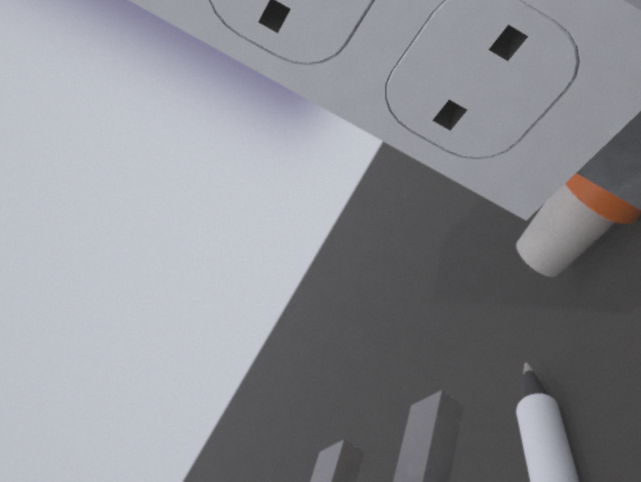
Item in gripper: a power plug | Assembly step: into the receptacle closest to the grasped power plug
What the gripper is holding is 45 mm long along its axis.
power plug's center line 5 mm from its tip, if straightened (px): x=380, y=457
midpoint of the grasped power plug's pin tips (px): x=387, y=427
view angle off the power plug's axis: 57.4 degrees
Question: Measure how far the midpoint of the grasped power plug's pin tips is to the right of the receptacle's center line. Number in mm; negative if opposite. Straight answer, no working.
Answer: -3.3
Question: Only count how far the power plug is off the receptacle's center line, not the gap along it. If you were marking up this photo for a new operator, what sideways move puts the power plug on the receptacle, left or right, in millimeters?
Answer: Right, 3.3 mm
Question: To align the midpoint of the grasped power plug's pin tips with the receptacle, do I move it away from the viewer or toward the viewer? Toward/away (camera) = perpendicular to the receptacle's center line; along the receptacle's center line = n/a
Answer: toward
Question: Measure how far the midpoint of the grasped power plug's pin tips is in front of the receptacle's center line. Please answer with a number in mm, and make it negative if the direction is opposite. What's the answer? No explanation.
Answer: -5.1
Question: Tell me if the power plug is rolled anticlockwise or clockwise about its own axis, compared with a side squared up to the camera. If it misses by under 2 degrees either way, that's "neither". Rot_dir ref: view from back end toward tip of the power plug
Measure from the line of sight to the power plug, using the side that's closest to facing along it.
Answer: clockwise
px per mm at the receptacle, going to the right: 4.8
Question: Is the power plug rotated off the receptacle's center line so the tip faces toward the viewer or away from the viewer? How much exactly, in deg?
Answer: away, 0.8 degrees
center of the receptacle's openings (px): x=477, y=80
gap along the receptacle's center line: 82.7 mm
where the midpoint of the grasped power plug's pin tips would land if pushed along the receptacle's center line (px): x=458, y=97
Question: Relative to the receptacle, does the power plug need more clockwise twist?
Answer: No.
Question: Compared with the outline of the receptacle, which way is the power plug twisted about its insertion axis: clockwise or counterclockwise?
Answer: It's twisted clockwise.
